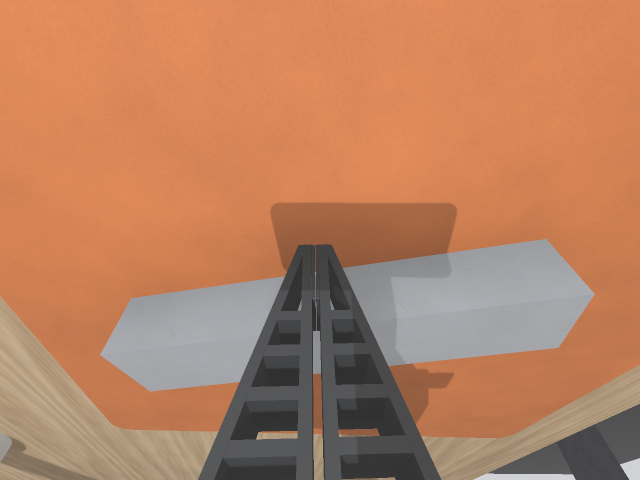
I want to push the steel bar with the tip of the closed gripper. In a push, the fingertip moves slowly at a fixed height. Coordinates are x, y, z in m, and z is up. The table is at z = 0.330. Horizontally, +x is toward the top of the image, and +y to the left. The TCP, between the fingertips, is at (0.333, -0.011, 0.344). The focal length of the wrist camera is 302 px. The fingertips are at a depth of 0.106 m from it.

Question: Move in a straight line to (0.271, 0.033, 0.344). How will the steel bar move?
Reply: It slides, and turns counterclockwise by about 20° (seen from above).

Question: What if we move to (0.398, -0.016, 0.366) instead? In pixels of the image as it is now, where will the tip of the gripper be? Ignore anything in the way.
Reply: (347, 72)

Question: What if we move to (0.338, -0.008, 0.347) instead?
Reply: (306, 260)
